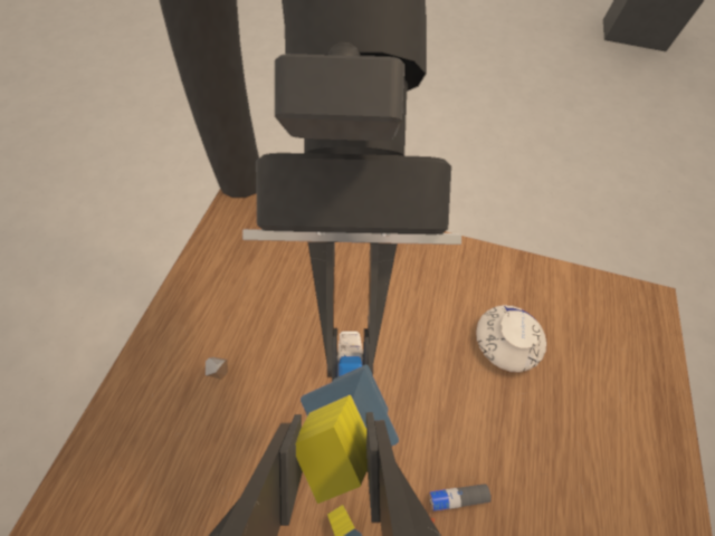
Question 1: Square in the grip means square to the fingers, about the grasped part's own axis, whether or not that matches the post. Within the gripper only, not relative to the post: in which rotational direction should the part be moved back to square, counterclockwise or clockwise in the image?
Clockwise
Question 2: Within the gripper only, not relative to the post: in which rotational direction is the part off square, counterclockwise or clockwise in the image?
Counterclockwise
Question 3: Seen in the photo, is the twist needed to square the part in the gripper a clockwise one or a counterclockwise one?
It's a clockwise twist.
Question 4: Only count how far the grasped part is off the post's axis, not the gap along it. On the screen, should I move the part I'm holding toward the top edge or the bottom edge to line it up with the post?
bottom
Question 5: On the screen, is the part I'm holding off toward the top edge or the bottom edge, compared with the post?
top
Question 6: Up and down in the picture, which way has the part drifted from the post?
Up
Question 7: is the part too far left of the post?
no
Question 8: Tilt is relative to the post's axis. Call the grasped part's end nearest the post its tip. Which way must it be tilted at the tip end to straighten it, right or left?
left
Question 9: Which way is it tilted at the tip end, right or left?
right
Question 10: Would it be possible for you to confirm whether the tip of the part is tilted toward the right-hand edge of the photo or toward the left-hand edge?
It is tilted toward the right-hand edge.
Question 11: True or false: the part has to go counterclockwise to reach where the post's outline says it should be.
False.
